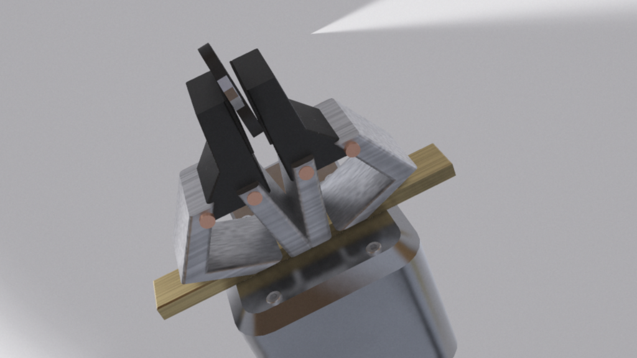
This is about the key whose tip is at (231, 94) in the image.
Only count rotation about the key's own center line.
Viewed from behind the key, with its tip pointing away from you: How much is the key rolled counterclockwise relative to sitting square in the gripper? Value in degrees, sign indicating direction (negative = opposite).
-6.0
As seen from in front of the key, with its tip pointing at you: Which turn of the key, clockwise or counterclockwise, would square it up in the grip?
clockwise
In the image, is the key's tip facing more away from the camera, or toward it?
toward
